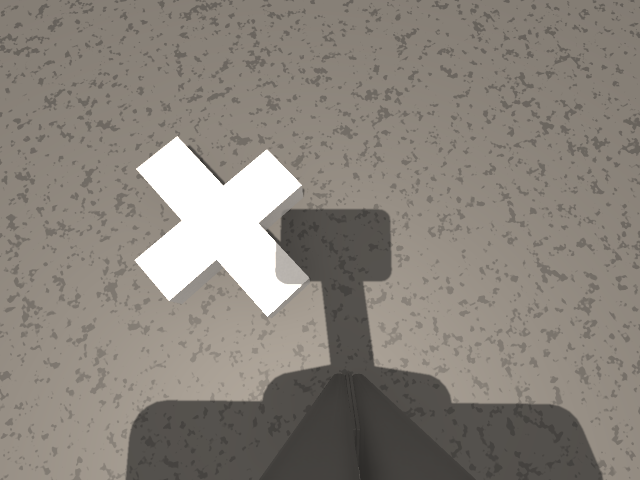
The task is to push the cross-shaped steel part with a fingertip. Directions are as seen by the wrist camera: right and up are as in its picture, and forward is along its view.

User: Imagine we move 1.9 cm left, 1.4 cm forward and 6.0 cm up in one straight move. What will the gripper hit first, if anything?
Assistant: The cross-shaped steel part
